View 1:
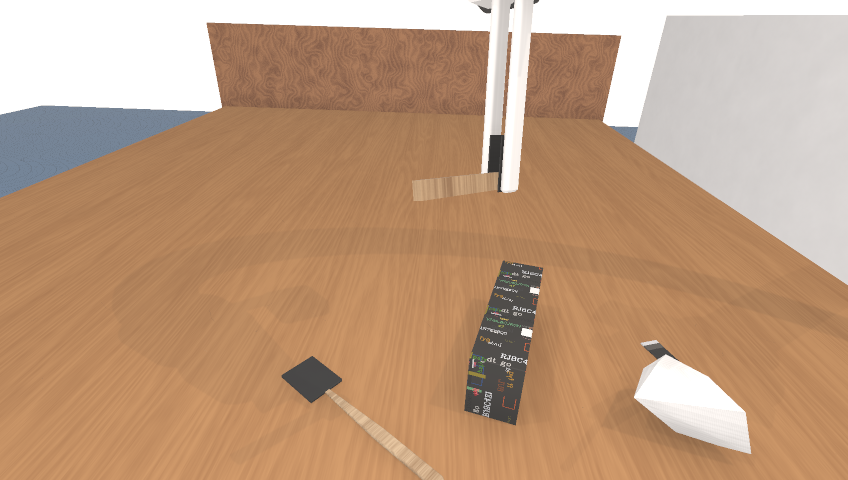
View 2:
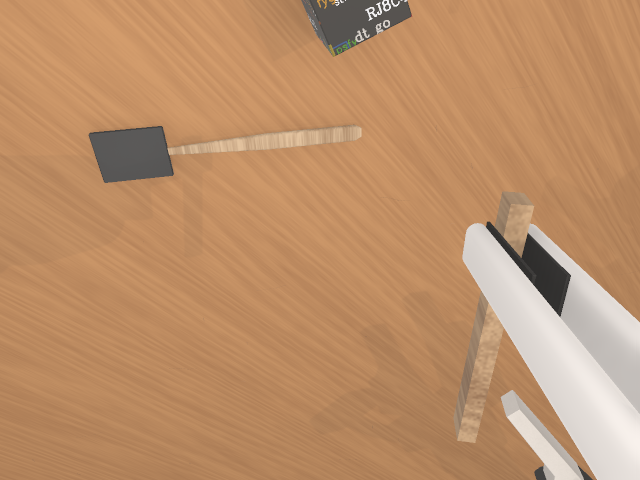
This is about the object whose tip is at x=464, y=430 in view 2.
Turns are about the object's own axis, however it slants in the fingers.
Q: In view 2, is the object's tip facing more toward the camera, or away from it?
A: away
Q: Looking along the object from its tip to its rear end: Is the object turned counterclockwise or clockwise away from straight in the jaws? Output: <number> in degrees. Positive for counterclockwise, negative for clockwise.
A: 7.4
